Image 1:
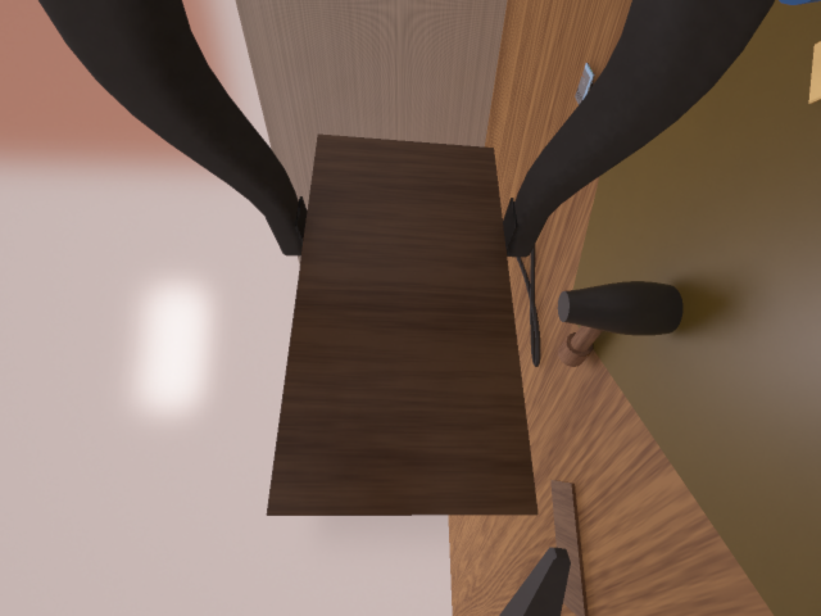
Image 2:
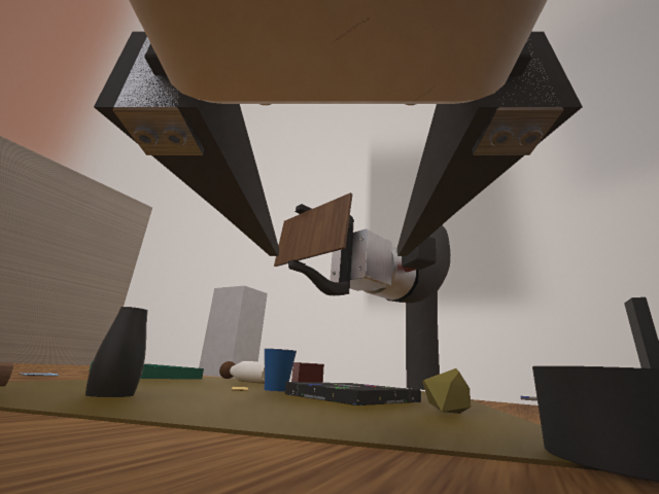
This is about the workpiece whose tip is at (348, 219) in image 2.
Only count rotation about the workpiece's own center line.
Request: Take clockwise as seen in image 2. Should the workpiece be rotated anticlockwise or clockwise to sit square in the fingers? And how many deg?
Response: anticlockwise, 5 deg
